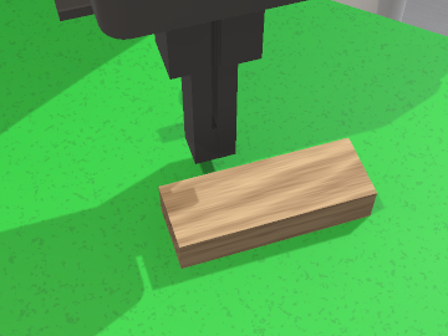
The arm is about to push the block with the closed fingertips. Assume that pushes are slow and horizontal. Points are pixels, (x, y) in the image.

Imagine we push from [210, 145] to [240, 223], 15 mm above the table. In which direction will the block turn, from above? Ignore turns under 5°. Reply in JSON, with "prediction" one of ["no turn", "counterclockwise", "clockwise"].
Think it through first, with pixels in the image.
In the image, it goes mostly down.
The center of mass is at [267, 201].
The push's line passes left of the center of mass.
Pushing down, left of the center of mass, turns it counterclockwise.
Answer: {"prediction": "counterclockwise"}
